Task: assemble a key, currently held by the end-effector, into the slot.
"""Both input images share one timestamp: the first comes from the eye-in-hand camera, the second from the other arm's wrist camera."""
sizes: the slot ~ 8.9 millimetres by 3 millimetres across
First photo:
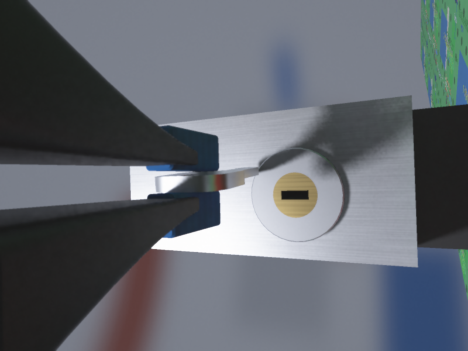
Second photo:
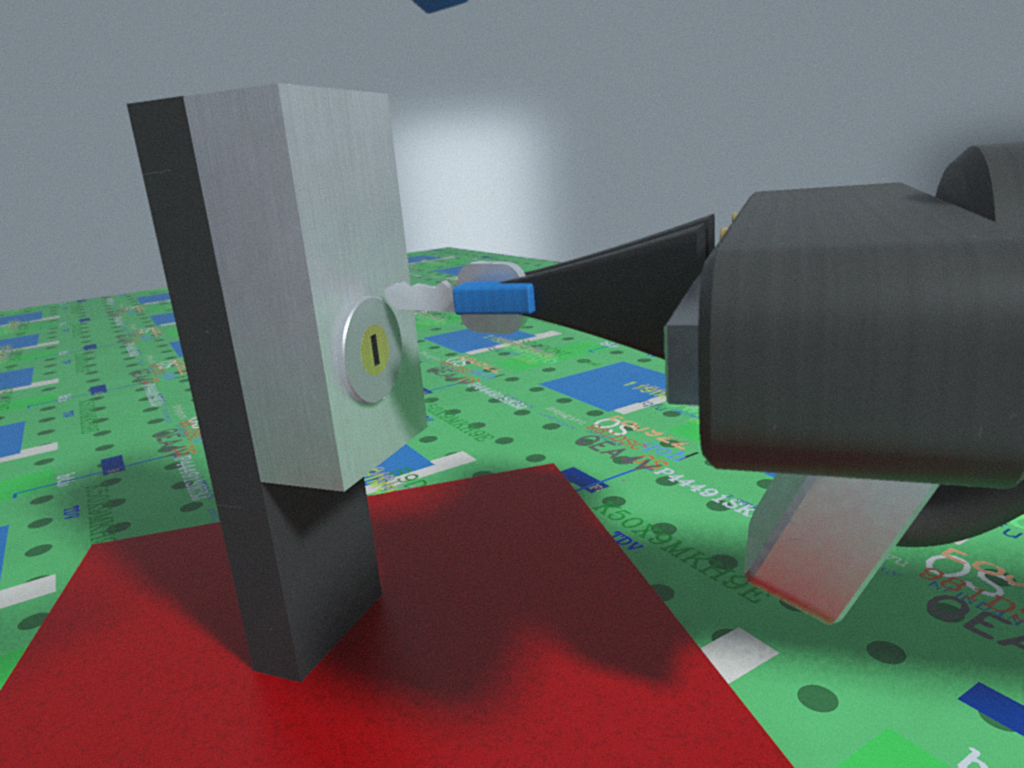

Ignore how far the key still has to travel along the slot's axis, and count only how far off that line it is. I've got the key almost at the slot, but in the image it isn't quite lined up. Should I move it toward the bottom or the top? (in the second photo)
bottom
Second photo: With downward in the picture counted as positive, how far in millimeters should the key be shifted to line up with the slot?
+16.3 mm
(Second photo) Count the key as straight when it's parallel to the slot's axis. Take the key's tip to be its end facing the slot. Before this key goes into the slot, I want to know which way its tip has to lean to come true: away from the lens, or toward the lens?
Toward the lens
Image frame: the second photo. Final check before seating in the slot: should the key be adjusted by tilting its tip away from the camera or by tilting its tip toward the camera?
It should be adjusted by tilting its tip 3° toward the camera.
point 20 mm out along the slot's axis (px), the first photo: [274, 200]
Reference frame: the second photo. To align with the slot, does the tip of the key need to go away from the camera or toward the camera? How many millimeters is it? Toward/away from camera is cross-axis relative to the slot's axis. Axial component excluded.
toward, 4.6 mm
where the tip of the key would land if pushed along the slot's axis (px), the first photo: [251, 170]
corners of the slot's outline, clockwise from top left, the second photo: [370, 336], [375, 333], [380, 363], [374, 366]
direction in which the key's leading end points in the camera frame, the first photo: [0.39, -0.08, 0.92]
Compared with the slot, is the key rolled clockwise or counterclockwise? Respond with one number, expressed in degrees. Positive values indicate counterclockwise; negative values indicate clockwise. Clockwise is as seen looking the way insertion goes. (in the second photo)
0
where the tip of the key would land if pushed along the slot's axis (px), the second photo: [383, 292]
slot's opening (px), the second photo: [375, 350]
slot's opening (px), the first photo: [294, 195]
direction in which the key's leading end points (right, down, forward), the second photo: [-0.91, -0.09, 0.41]
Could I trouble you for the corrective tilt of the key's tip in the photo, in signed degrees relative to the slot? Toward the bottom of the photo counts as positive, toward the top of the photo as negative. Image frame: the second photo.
+3°
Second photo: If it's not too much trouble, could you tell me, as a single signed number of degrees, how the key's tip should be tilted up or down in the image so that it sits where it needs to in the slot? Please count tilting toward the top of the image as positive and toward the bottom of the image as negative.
-3°
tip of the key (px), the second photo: [387, 292]
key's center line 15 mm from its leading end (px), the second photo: [432, 294]
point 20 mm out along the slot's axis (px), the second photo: [438, 351]
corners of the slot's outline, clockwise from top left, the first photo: [281, 190], [308, 190], [308, 199], [281, 199]
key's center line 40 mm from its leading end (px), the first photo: [187, 183]
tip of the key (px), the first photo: [249, 170]
